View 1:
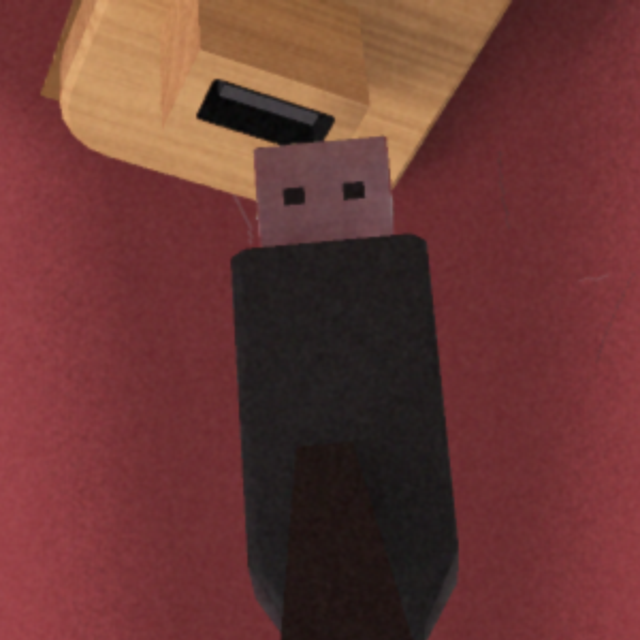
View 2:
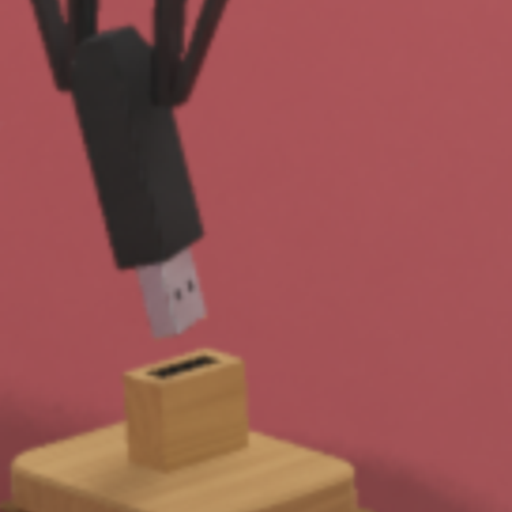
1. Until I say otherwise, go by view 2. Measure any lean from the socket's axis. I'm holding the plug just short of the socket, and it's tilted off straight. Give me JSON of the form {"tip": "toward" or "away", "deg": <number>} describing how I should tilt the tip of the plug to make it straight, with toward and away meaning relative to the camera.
{"tip": "away", "deg": 6}
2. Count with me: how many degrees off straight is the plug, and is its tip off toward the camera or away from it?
6 degrees, toward the camera.
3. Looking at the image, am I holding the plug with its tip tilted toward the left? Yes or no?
No
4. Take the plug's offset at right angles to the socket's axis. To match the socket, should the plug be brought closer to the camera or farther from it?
Farther
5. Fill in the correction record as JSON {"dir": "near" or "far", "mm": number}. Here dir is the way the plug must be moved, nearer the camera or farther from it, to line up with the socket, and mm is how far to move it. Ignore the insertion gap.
{"dir": "far", "mm": 5}
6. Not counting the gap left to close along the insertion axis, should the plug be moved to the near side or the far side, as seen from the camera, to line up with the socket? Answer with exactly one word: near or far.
far
